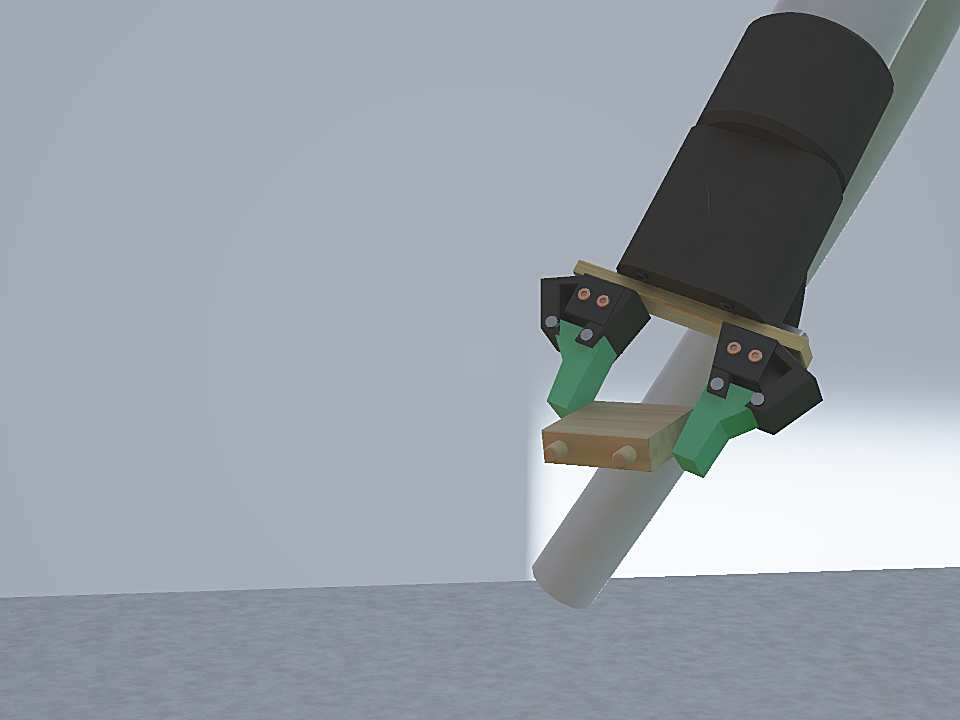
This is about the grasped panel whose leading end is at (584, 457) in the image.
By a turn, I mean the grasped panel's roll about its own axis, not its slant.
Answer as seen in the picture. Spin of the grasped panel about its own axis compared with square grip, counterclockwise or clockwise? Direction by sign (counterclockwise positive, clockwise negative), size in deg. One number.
18
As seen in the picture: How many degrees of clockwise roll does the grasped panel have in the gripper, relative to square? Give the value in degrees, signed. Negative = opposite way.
-18
